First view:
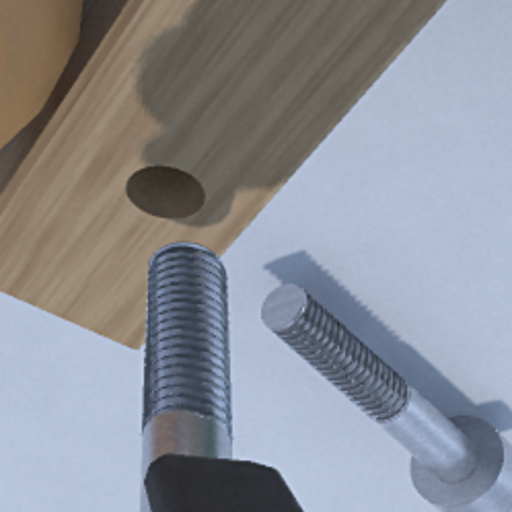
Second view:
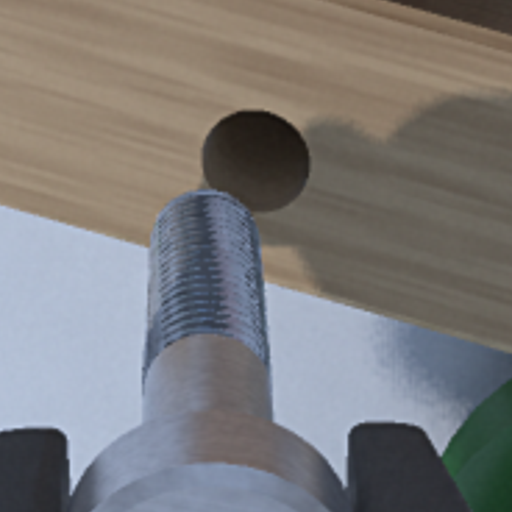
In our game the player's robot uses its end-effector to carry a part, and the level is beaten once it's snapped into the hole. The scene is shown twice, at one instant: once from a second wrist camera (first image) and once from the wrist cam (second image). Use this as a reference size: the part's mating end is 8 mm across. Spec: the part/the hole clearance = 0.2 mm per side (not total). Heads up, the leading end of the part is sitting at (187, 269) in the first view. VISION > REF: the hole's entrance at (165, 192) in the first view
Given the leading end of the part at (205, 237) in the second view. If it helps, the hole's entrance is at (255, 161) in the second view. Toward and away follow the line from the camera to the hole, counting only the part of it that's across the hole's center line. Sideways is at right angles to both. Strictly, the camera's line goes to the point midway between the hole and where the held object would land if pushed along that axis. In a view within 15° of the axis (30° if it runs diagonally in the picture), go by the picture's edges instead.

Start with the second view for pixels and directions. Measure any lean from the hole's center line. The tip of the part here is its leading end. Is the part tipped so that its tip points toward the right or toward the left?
Its tip points toward the left.

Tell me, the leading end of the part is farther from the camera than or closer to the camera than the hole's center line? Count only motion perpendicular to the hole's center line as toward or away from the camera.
Farther

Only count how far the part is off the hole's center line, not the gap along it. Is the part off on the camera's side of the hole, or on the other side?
the other side

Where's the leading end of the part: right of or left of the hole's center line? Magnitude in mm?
1 mm left

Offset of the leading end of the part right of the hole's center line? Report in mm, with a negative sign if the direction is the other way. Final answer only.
-1
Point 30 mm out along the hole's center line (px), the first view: (145, 433)
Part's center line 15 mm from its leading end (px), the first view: (186, 372)
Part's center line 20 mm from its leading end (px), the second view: (206, 363)
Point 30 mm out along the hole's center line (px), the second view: (179, 332)
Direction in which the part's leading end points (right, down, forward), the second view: [-0.02, -0.37, 0.93]
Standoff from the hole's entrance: 8 mm
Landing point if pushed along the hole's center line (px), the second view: (222, 199)
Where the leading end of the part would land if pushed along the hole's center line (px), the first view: (190, 215)
